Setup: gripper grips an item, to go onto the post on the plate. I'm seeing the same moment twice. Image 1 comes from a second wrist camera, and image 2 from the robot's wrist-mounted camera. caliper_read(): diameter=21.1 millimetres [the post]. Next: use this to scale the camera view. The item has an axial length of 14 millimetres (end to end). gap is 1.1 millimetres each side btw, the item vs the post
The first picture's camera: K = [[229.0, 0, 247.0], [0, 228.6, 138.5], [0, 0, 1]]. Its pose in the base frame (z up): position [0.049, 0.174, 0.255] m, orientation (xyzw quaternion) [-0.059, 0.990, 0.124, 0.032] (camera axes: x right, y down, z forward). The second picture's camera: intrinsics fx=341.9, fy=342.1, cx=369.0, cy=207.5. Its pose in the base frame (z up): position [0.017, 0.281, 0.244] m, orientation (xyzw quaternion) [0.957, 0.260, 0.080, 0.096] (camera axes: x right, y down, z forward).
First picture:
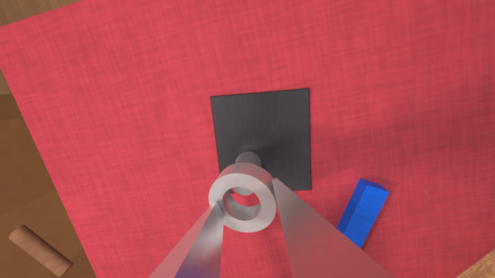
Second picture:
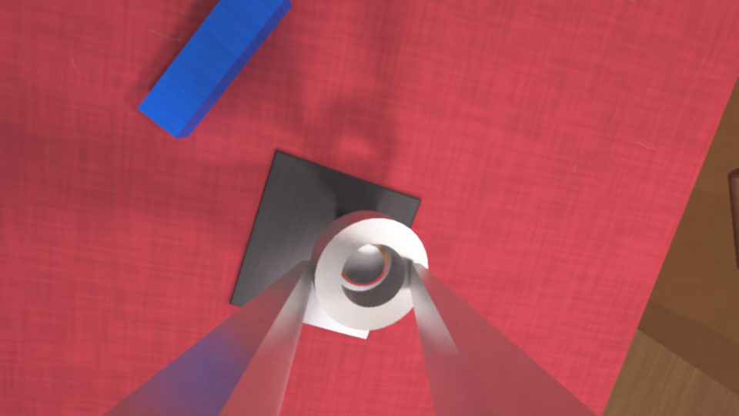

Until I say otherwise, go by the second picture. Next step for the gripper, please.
Swing the item's tail end 10.6 degrees left, pivoting on its leading end. Shift the item 3 mm away from the camera. Then slide it straight on.
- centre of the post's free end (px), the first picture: (244, 183)
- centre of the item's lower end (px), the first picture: (246, 191)
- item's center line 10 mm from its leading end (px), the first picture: (243, 200)
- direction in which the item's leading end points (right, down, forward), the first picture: [0.23, -0.34, 0.91]
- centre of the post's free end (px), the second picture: (363, 264)
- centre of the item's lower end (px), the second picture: (363, 262)
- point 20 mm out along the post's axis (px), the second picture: (369, 286)
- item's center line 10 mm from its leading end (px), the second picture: (370, 271)
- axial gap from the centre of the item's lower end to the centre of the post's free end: 6 mm
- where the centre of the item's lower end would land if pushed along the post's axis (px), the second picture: (361, 257)
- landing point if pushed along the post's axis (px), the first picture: (247, 187)
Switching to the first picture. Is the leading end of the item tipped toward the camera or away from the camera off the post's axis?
toward
